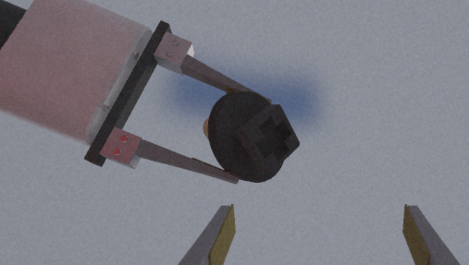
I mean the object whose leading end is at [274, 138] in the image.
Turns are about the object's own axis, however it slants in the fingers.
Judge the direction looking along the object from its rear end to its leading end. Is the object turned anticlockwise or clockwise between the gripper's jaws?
Anticlockwise
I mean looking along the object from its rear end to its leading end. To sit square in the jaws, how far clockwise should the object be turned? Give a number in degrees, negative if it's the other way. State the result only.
27
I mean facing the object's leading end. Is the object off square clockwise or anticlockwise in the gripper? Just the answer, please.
Clockwise
